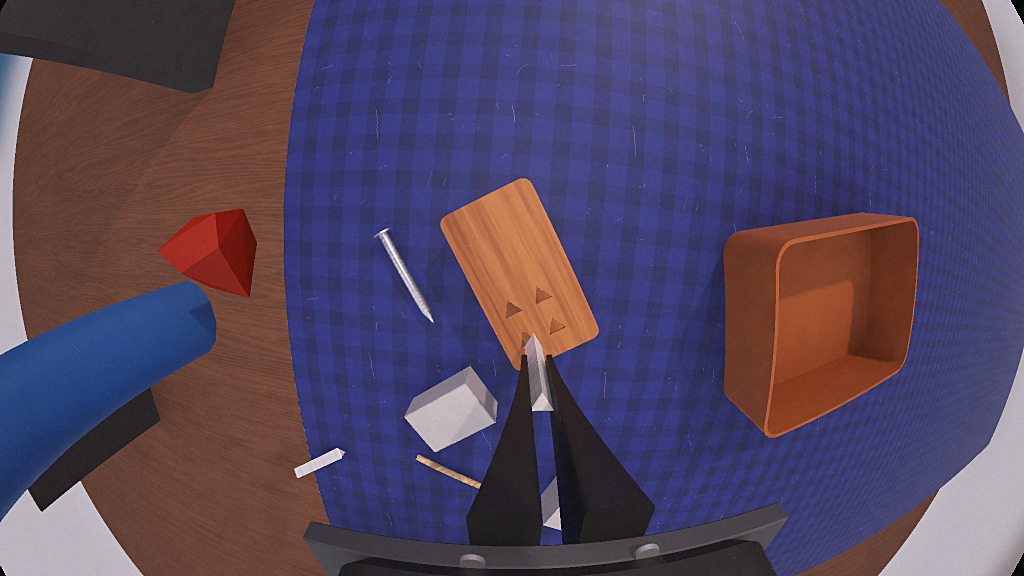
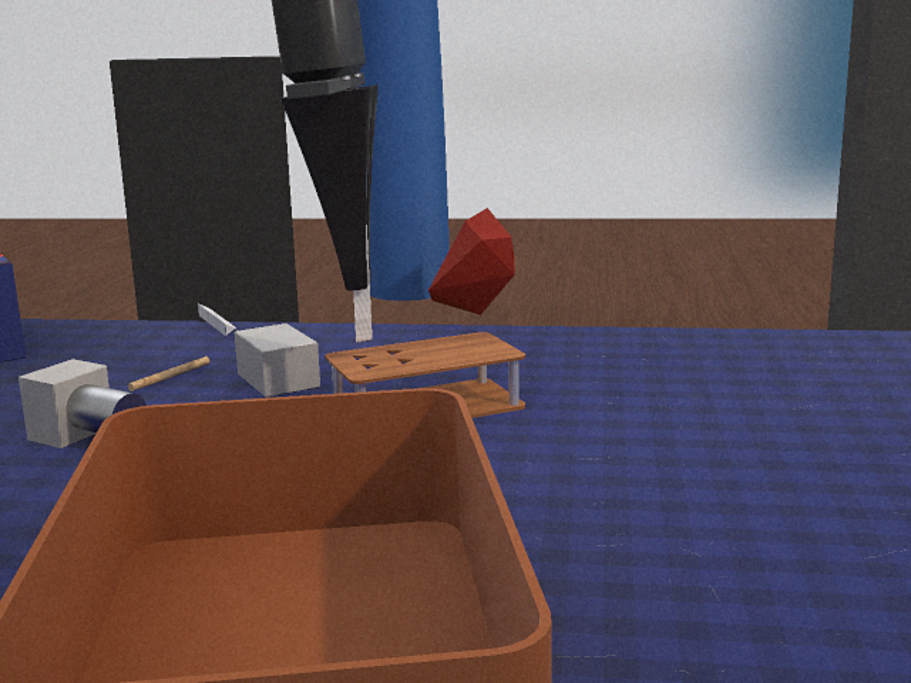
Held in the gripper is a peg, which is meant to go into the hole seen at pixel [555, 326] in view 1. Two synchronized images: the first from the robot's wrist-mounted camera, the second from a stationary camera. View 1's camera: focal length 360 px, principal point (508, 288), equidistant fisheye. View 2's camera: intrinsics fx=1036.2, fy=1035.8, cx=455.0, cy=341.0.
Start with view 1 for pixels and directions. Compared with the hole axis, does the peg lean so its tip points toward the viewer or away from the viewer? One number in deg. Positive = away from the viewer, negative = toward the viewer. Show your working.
If it were straight, the peg would be seen about 21° from end-on
It's seen about 21° from end-on
Its back end leans 21 - 21 = 0°
Answer: 0

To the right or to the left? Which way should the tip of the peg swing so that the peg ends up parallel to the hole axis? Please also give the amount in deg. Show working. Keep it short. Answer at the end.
Tip at (533, 341)
50 mm back along its center line: (539, 389)
If it were straight, that would be at (539, 389)
The difference has a component of 0.0 px to the left
At about 2.74 px/mm, that's 0.0 / 2.74 = 0.0 mm
Its back end leans asin(0.0 / 50) = 0° that way
Answer: 0°

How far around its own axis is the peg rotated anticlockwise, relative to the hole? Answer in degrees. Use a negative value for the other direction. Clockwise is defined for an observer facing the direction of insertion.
-26

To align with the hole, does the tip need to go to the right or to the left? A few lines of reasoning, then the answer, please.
Tip at (533, 341), hole at (555, 326)
Gap along the axis ≈ 9.1 mm
Pushed straight in, it lands at (532, 335)
Its miss has a component of 25.0 px to the left
Scale that way ≈ 1.94 px/mm
Offset = 25.0 / 1.94 = 12.9 mm
Answer: right

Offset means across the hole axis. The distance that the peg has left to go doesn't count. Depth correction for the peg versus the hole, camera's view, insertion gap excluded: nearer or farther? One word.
nearer

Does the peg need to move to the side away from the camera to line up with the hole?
No

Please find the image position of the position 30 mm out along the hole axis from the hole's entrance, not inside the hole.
(563, 347)

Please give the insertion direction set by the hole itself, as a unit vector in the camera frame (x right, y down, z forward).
[0.02, -0.21, 0.98]

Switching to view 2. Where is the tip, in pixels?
(362, 340)

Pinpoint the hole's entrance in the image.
(369, 365)

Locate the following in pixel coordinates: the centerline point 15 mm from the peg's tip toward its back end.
(360, 310)

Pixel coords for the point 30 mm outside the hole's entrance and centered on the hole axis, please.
(366, 305)

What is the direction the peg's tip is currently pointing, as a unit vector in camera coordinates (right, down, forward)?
[0.02, 0.96, 0.28]

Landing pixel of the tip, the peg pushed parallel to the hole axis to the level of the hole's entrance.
(363, 358)

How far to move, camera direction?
12.7 mm toward the camera.

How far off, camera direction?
12.7 mm too far from the camera.

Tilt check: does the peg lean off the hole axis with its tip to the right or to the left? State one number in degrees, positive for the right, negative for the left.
0

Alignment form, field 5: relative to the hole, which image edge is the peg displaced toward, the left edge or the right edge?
Left edge
